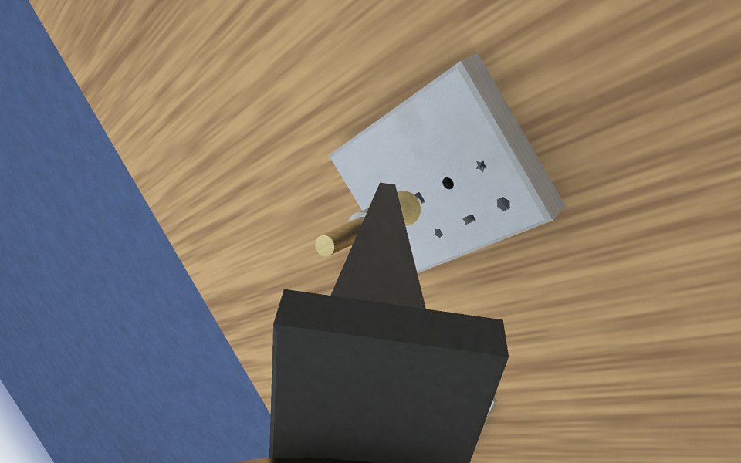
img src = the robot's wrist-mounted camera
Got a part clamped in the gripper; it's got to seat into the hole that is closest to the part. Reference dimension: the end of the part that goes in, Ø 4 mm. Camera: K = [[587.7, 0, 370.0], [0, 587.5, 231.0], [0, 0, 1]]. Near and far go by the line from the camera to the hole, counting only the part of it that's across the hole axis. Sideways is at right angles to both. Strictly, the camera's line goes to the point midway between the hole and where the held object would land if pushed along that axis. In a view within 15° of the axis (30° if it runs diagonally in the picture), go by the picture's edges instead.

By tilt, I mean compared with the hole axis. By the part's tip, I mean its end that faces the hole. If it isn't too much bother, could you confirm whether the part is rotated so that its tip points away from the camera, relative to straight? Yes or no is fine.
Yes
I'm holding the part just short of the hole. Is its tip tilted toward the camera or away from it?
Away from the camera.
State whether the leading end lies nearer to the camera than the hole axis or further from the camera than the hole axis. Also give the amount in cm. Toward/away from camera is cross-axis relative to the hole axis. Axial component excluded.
0.36 cm further
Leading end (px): [415, 202]
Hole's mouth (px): [448, 183]
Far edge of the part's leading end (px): [410, 206]
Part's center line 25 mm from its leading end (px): [386, 216]
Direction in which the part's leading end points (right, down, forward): [0.40, -0.20, 0.89]
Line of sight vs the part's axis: 22 deg
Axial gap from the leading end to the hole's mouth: 1.55 cm
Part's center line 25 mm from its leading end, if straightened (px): [370, 234]
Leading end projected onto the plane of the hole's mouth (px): [439, 185]
